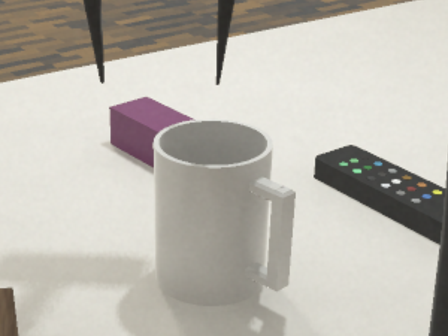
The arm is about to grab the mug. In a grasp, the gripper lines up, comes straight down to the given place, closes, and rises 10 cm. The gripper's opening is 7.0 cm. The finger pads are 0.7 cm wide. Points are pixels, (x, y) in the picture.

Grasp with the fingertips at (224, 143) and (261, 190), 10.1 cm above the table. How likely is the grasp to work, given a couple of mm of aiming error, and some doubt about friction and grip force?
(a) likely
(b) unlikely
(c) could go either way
c
